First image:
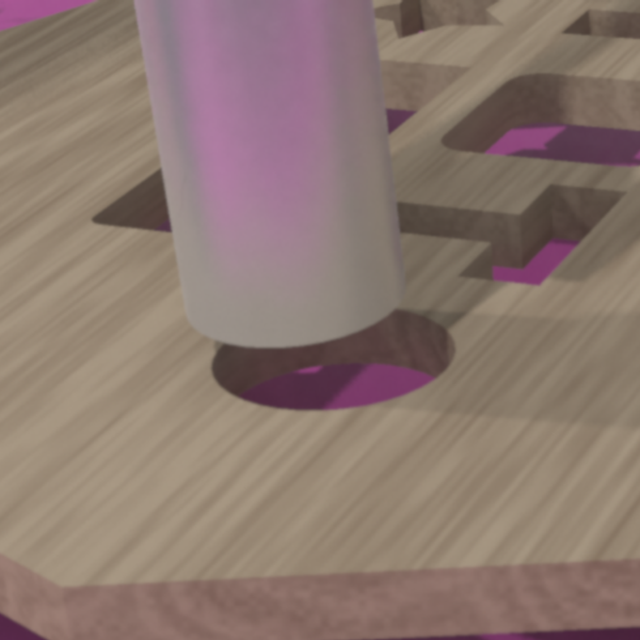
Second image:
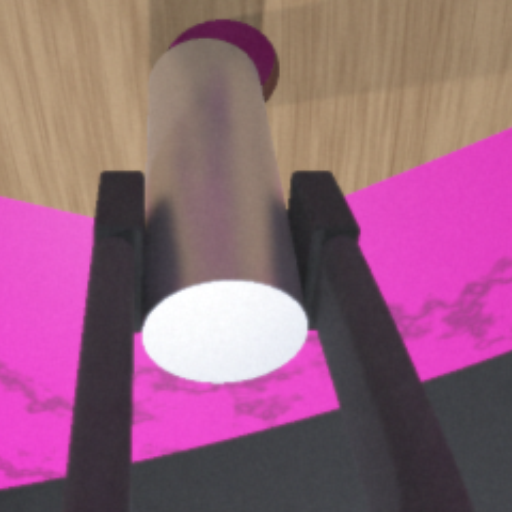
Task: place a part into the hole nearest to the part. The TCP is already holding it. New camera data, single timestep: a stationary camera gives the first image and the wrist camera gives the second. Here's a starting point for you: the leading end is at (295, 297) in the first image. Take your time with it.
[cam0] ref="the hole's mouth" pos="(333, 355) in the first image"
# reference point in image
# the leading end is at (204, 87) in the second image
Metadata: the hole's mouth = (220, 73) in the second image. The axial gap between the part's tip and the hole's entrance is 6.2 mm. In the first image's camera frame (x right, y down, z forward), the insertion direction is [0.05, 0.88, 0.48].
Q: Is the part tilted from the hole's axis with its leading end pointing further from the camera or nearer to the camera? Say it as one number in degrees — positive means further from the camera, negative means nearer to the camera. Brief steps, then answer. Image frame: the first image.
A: If it were straight, the part would be seen about 66° from end-on
It's seen about 65° from end-on
Its back end leans 66 - 65 = 1° nearer to the camera, so its leading end points further from the camera
Answer: 1
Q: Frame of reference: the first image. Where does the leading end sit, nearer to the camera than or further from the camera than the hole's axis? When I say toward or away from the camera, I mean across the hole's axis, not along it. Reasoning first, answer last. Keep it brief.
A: The first image: leading end at (295, 297), hole at (333, 355)
The second image: leading end at (204, 87), hole at (220, 73)
Let g be the gap along the axis, d the offset away from the first image's camera, and s the offset to the right in the first image
s ≈ -3.4 mm
In the first image it looks 6.6 mm out along the axis: 0.91 g + 0.42 d = 6.6
In the second image it looks 2.3 mm out along the axis: 0.49 g - 0.81 d - 0.33 s = 2.3
Solving: g = 6.2 mm, d = 2.3 mm
Answer: further
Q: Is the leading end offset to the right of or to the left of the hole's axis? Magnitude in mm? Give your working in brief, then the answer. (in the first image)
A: Leading end at (295, 297), hole at (333, 355)
Gap along the axis ≈ 6.2 mm
Pushed straight in, it lands at (301, 349)
Its miss has a component of 31.5 px to the left
Scale that way ≈ 9.34 px/mm
Offset = 31.5 / 9.34 = 3.4 mm
Answer: left, 3.4 mm
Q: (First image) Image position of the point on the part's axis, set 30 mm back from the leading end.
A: (258, 27)
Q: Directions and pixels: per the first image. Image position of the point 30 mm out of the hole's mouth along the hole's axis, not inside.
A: (307, 88)
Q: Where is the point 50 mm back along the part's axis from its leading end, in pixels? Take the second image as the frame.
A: (219, 259)
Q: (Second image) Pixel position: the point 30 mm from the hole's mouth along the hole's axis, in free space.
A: (234, 152)
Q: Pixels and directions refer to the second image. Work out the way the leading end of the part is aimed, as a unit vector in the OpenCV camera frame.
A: [0.01, -0.66, 0.76]
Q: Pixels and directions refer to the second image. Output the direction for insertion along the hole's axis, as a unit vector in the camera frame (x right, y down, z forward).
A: [0.00, -0.63, 0.78]
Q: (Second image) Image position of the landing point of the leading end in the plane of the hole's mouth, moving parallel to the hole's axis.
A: (202, 73)
